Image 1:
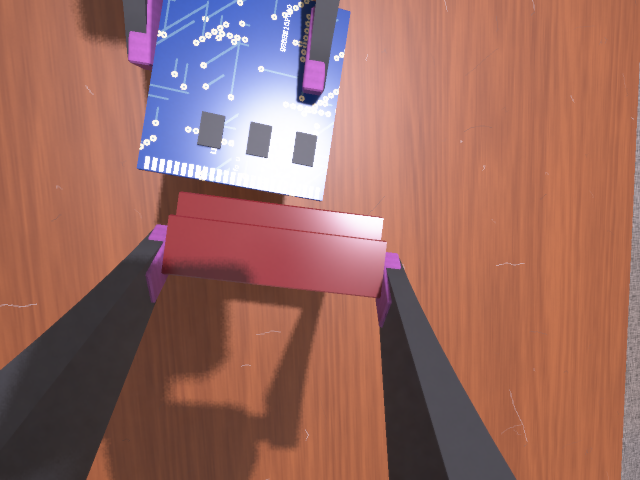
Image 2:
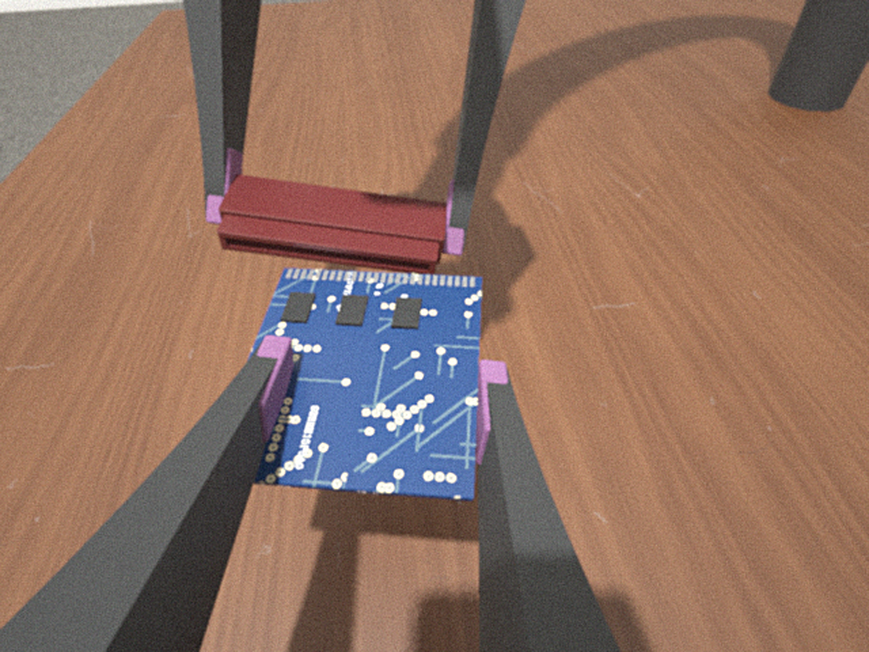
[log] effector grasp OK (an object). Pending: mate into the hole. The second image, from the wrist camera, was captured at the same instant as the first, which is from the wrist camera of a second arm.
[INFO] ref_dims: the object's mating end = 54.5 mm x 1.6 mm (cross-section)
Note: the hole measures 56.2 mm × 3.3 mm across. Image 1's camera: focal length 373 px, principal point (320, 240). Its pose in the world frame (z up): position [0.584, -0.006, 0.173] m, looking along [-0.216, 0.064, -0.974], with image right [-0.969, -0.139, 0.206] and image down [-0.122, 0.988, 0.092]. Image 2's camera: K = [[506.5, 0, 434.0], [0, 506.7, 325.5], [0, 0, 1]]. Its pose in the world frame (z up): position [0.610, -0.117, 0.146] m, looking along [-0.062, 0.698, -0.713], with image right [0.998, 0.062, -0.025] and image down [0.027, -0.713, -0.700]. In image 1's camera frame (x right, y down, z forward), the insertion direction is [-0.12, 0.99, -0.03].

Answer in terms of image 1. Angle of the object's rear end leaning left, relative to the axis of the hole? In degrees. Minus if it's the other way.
-2

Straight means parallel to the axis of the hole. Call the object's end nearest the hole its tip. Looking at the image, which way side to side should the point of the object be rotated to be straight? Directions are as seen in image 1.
Right

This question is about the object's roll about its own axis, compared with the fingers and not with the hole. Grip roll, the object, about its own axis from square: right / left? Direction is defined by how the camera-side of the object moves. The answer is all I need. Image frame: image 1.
Right

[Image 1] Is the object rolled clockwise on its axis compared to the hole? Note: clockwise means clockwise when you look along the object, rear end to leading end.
No

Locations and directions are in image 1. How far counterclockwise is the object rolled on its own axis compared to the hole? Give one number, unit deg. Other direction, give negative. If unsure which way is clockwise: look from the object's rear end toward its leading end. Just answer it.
+8

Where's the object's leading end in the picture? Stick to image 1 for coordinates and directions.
(234, 186)

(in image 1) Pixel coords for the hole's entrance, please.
(283, 205)

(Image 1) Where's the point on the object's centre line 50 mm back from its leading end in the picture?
(259, 23)

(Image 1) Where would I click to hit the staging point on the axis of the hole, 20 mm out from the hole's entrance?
(291, 140)

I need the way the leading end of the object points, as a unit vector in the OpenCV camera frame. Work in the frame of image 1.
[-0.15, 0.99, -0.02]

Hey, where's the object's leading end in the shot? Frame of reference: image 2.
(382, 274)

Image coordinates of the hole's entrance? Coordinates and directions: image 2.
(328, 255)

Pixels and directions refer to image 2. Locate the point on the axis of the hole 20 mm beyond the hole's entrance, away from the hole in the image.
(313, 309)

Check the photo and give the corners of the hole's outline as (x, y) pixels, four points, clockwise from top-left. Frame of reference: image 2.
(224, 237), (429, 264), (428, 272), (226, 246)

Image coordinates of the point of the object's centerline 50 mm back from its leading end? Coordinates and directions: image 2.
(346, 439)

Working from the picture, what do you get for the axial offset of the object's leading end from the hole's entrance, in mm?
4.0 mm

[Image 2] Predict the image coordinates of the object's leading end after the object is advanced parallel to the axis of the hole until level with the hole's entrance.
(383, 263)

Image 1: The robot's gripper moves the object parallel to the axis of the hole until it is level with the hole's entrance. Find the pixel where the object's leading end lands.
(232, 199)

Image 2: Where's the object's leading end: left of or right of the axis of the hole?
Right

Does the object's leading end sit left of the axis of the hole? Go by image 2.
No
